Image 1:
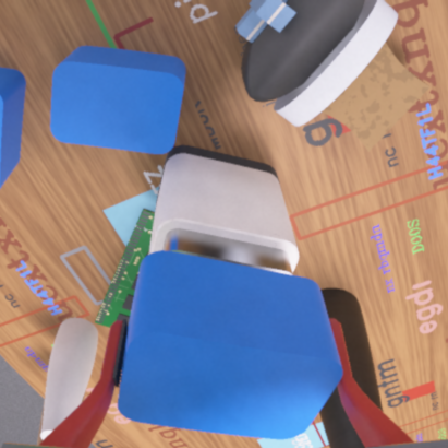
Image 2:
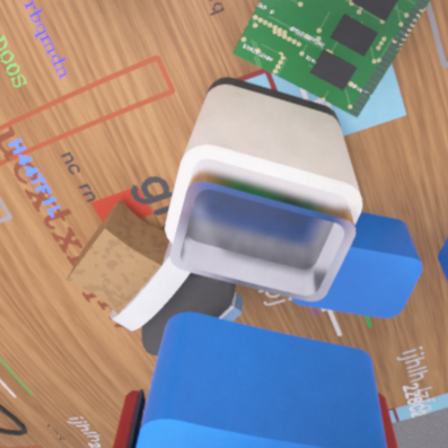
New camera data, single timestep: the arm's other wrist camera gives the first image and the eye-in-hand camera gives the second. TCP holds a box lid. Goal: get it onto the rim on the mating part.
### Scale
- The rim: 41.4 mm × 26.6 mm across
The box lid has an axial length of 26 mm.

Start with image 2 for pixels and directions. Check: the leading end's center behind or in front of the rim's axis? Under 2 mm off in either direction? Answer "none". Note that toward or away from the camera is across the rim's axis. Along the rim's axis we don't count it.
Behind

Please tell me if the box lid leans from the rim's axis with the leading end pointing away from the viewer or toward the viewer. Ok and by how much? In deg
0 degrees

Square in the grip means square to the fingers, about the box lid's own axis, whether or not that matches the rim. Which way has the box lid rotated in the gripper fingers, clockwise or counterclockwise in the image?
Clockwise

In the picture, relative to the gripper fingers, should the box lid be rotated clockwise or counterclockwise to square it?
It should be rotated counterclockwise.

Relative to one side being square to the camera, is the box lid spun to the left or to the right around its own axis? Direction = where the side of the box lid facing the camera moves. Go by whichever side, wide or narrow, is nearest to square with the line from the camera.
Right

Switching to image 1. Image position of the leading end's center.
[222, 310]

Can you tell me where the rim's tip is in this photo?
[222, 294]

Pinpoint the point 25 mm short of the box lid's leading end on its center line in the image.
[227, 389]

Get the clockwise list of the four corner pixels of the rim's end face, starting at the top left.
[165, 247], [298, 273], [270, 333], [150, 312]

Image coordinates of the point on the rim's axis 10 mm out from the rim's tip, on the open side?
[223, 315]

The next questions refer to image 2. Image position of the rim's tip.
[260, 246]

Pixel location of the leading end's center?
[258, 376]

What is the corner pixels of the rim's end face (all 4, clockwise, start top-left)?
[189, 177], [360, 223], [321, 304], [166, 265]

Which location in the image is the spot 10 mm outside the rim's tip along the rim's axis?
[259, 272]

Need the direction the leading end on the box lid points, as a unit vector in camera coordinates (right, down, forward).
[0.03, -0.44, 0.90]

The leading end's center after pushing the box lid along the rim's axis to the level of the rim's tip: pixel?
[261, 299]

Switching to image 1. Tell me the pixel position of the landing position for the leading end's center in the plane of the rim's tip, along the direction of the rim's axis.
[219, 250]

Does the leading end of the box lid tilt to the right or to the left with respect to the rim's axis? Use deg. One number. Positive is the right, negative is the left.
0
